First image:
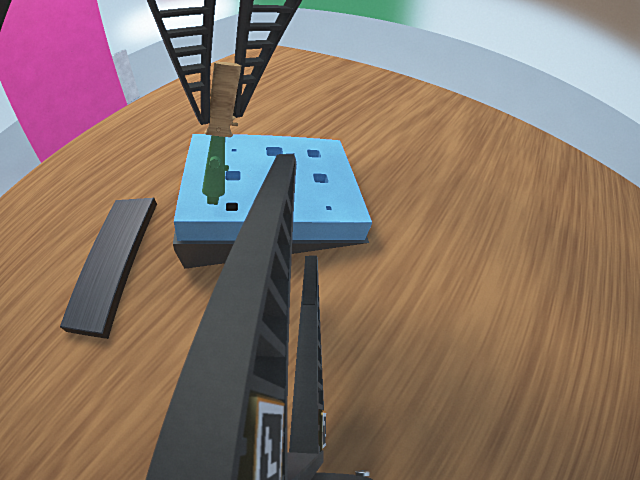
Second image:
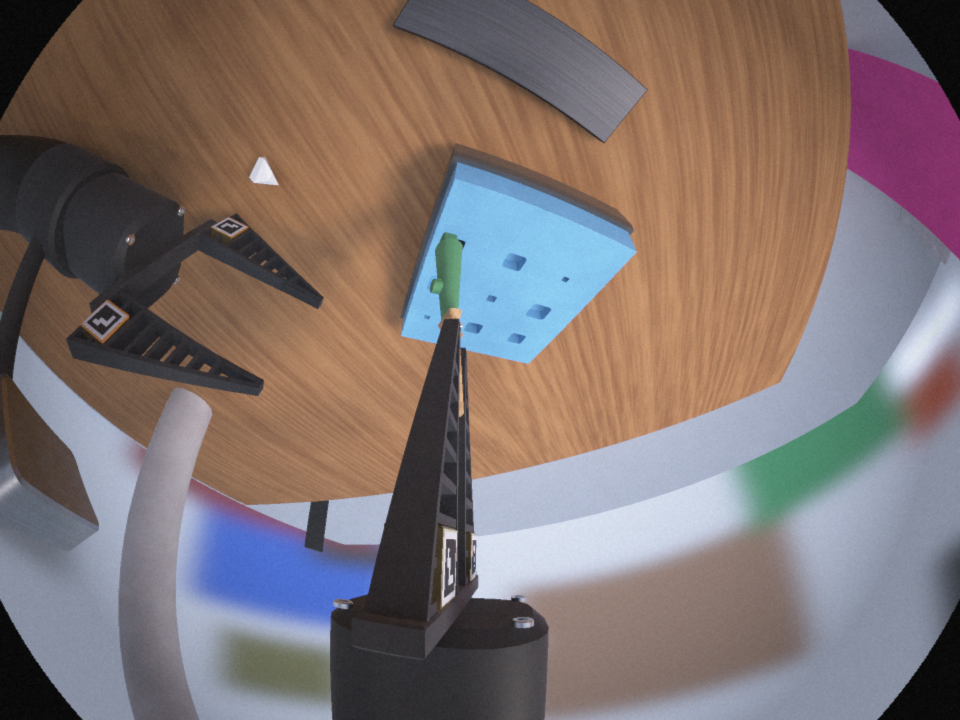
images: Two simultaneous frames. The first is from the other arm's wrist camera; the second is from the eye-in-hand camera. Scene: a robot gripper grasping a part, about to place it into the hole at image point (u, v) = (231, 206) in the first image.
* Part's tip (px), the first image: (212, 201)
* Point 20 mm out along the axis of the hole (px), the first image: (232, 180)
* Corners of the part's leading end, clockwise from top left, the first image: (208, 197), (219, 198), (217, 205), (206, 204)
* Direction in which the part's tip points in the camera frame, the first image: [-0.26, 0.73, 0.63]
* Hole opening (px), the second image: (456, 244)
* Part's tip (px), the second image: (448, 238)
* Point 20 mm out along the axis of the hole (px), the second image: (453, 273)
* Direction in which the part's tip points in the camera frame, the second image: [-0.06, -0.91, 0.41]
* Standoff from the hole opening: 10 mm
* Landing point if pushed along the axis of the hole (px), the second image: (450, 224)
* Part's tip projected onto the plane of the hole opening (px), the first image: (213, 214)
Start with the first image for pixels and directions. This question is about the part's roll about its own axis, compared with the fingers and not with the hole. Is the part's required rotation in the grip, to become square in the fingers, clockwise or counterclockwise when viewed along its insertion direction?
Counterclockwise
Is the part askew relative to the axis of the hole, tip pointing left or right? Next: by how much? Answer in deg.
Left, 5°
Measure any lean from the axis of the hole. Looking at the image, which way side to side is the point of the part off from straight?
Left
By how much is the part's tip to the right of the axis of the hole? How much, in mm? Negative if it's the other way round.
-11
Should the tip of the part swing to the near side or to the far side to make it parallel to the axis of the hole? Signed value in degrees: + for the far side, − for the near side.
+6
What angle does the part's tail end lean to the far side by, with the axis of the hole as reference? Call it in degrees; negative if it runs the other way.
+6
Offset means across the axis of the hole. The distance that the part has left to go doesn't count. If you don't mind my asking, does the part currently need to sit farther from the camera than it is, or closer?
farther
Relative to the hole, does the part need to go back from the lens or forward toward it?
Back from the lens, 6 mm.
